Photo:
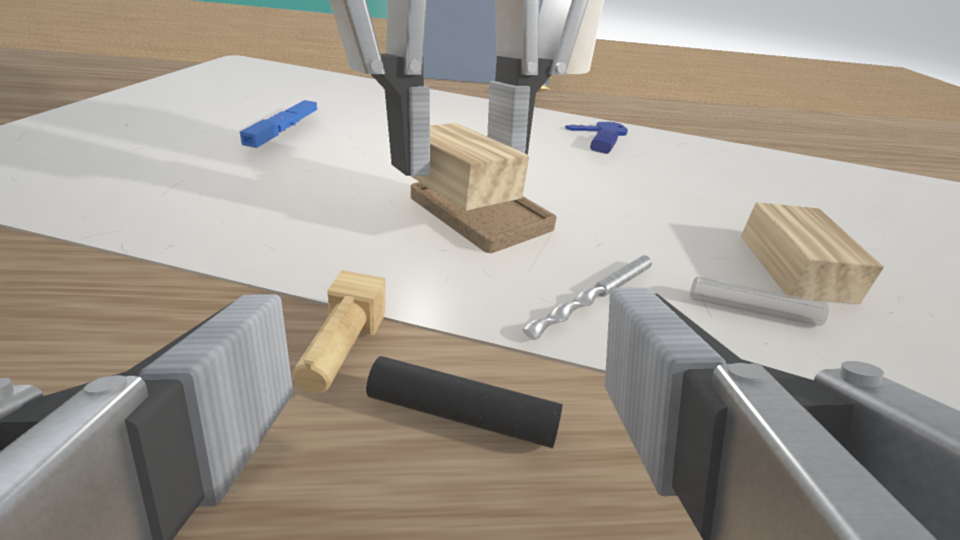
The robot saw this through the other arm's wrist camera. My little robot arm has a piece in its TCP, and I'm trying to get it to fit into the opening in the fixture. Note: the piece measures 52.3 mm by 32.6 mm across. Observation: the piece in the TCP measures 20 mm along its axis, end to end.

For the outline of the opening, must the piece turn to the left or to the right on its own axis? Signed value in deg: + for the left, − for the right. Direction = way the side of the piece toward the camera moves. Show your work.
Across its lower end, its midline runs from (430, 189) to (484, 179)
Matched to the opening, that would run from (431, 189) to (484, 179)
So it's rolled about 1° to the left
=> -1
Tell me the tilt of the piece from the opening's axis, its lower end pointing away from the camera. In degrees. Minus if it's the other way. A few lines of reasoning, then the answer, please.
Lower end at (458, 184)
20 mm back along its center line: (463, 141)
If it were straight, that would be at (462, 142)
The difference has a component of 1.2 px further from the camera
At about 0.81 px/mm, that's 1.2 / 0.81 = 1.5 mm
Its top leans asin(1.5 / 20) = 4° that way, so its lower end points nearer to the camera
=> -4
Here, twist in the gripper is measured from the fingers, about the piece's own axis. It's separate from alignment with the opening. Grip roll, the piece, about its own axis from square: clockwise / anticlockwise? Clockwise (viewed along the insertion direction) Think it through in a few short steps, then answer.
Across its lower end, its midline runs from (430, 189) to (484, 179)
Square in the fingers, that would run from (427, 186) to (489, 182)
So it's rolled about 13° anticlockwise
=> Anticlockwise
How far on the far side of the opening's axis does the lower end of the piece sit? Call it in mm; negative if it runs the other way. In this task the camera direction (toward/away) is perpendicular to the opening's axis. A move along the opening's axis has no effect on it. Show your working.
Lower end at (458, 184), opening at (482, 199)
Gap along the axis ≈ 11.2 mm
Pushed straight in, it lands at (457, 205)
Its miss has a component of 8.2 px nearer to the camera
Scale that way ≈ 0.93 px/mm
Offset = 8.2 / 0.93 = 8.8 mm
=> -8.8
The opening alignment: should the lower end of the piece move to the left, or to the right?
Right
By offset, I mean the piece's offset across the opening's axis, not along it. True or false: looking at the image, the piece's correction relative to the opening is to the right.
True
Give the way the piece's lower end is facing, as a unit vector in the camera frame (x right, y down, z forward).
[-0.11, 0.85, 0.51]
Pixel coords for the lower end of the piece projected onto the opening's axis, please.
(484, 179)
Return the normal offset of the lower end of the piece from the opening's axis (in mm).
14.7
